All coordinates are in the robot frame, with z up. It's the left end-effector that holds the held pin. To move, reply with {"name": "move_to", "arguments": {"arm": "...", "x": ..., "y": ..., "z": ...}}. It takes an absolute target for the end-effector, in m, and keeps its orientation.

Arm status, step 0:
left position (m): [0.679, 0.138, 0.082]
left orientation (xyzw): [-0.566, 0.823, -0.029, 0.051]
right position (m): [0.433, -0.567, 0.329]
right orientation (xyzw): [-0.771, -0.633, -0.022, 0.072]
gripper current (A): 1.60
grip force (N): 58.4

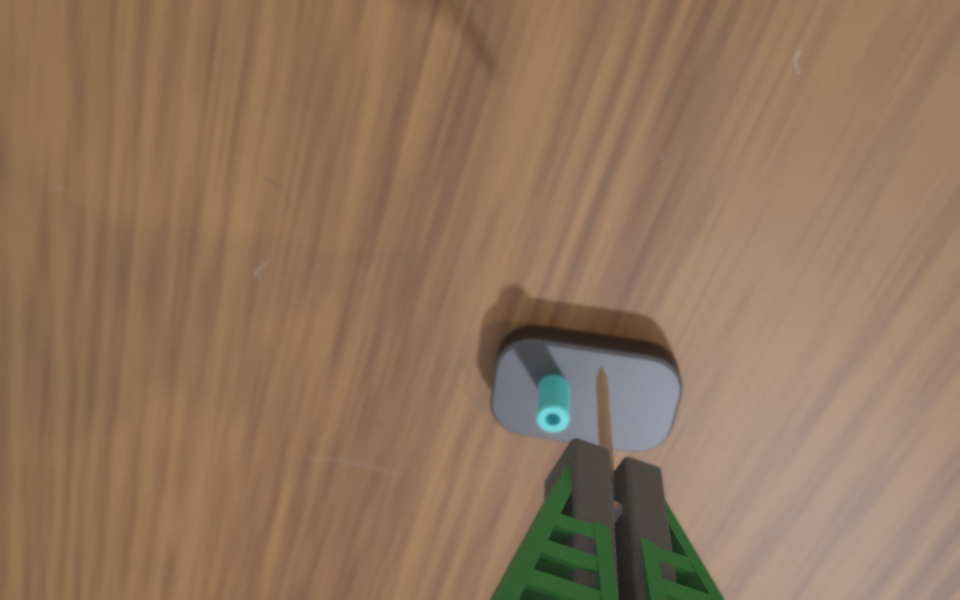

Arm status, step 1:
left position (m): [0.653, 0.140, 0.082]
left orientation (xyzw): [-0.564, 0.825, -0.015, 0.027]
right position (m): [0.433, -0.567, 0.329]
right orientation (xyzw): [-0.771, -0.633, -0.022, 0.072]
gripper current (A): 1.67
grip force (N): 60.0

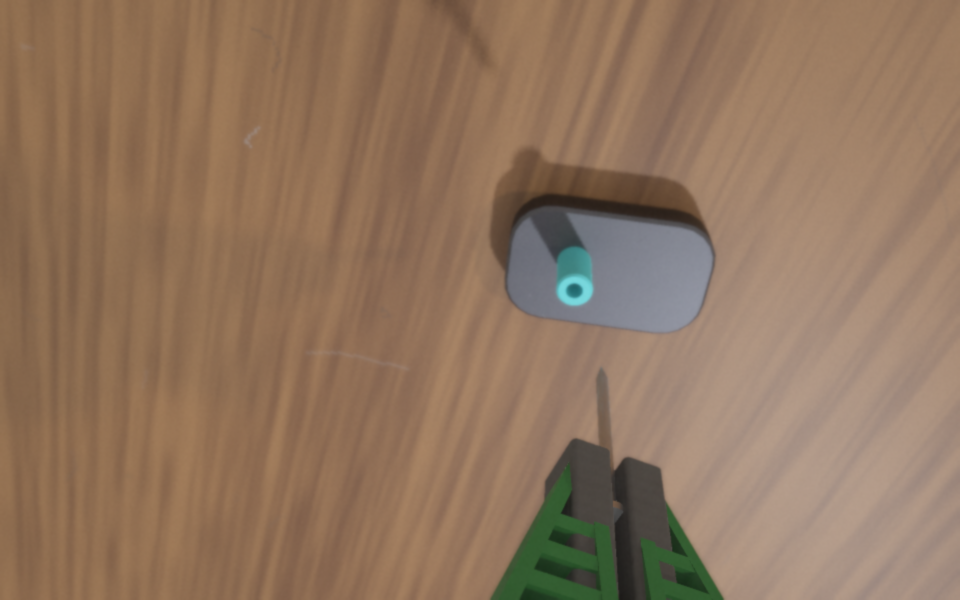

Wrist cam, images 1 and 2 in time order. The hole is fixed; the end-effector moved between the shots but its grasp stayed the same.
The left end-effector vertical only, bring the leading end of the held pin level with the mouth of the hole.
{"name": "move_to", "arguments": {"arm": "left", "x": 0.653, "y": 0.140, "z": 0.063}}

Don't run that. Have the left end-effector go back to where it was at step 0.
{"name": "move_to", "arguments": {"arm": "left", "x": 0.679, "y": 0.138, "z": 0.082}}

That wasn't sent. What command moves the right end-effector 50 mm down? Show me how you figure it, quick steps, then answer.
Now at [0.433, -0.567, 0.329]
Move by [0.000, 0.000, -0.050]
x: 0.433 + 0.000 = 0.433
y: -0.567 + 0.000 = -0.567
z: 0.329 - 0.050 = 0.279
So: {"name": "move_to", "arguments": {"arm": "right", "x": 0.433, "y": -0.567, "z": 0.279}}
